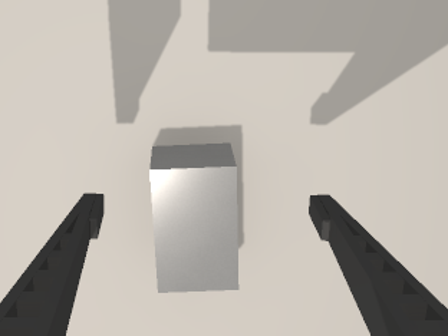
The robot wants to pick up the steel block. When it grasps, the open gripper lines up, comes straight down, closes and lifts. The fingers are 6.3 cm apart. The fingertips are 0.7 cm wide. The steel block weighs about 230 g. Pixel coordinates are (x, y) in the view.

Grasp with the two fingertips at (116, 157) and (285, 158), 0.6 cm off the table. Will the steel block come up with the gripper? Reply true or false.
true
